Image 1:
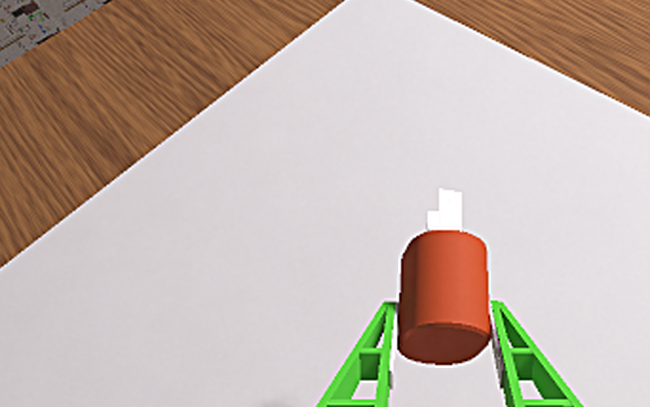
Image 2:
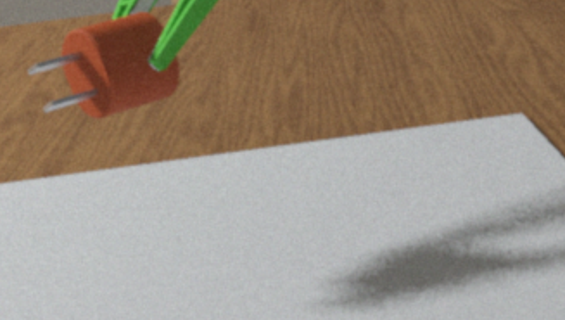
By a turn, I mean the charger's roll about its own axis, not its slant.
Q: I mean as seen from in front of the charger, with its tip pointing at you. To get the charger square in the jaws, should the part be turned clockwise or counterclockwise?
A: Clockwise
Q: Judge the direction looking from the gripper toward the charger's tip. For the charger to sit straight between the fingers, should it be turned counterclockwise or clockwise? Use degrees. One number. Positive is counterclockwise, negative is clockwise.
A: +16
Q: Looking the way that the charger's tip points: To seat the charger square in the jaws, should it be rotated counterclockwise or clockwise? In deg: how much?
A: Counterclockwise, 16°
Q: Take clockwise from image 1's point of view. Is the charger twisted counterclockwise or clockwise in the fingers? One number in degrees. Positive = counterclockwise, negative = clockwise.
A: -16
